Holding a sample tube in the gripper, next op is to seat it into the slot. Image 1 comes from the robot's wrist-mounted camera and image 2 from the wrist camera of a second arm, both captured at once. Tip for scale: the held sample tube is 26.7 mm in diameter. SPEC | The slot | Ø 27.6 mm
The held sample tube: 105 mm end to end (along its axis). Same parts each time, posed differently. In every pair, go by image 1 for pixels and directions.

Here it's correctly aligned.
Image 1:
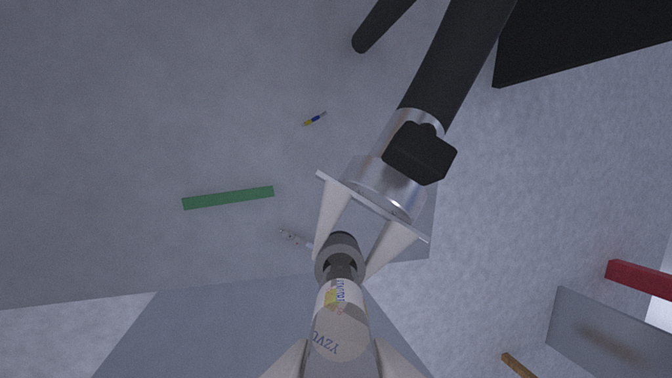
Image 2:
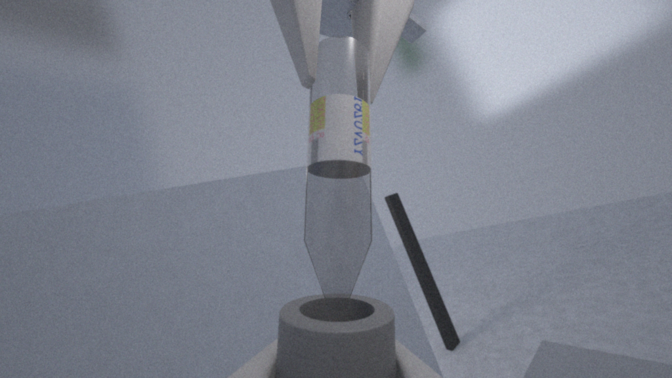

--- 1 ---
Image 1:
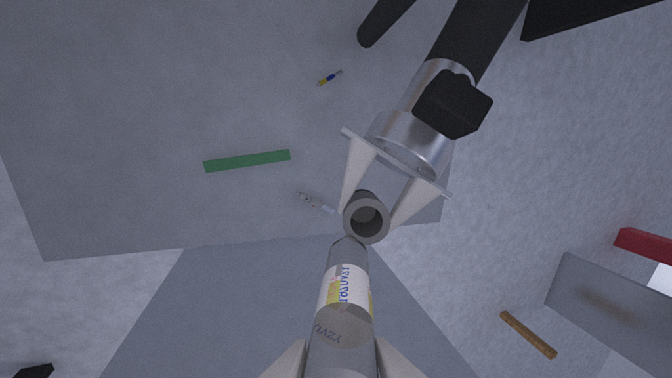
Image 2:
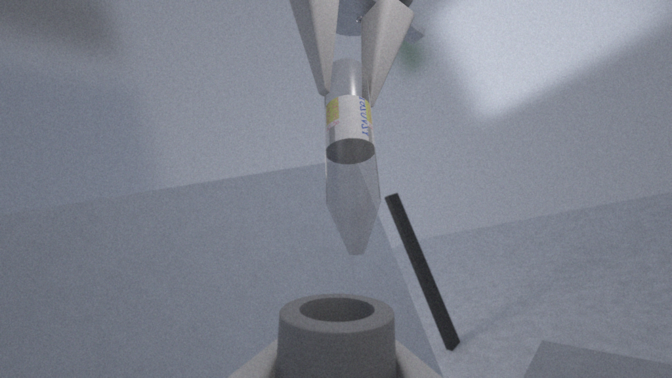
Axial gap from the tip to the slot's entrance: 17.9 mm

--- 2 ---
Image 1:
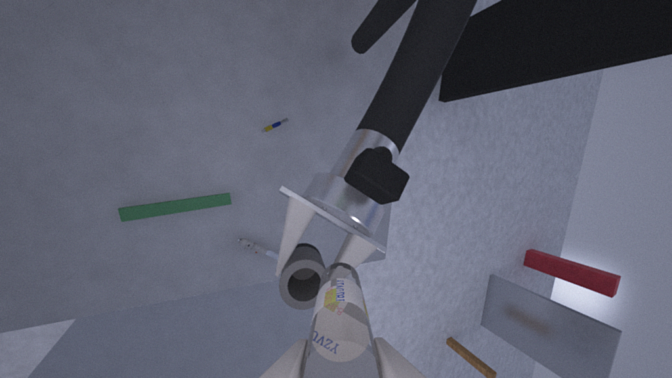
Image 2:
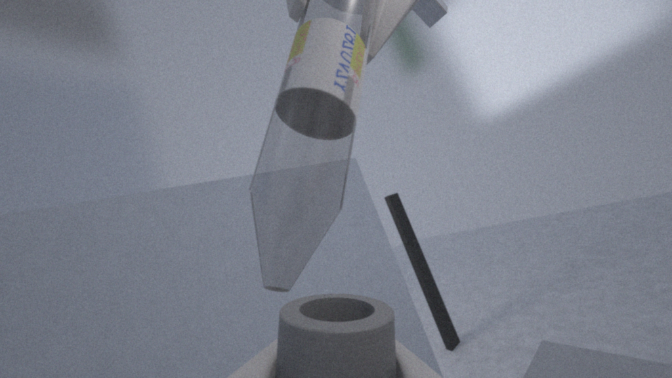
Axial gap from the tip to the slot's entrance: 12.2 mm

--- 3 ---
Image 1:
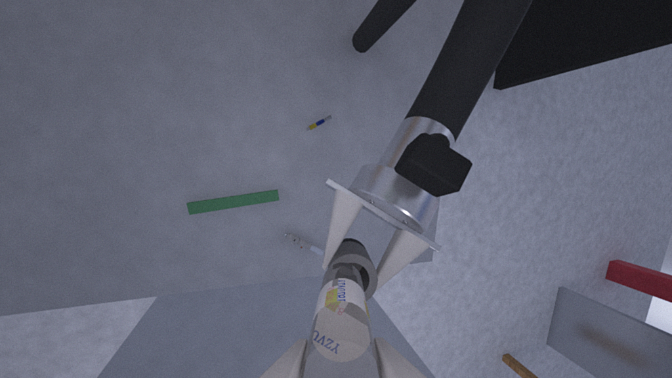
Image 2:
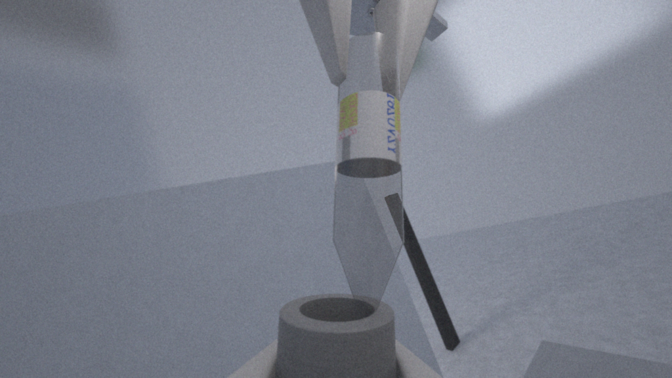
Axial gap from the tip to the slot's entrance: 0.2 mm
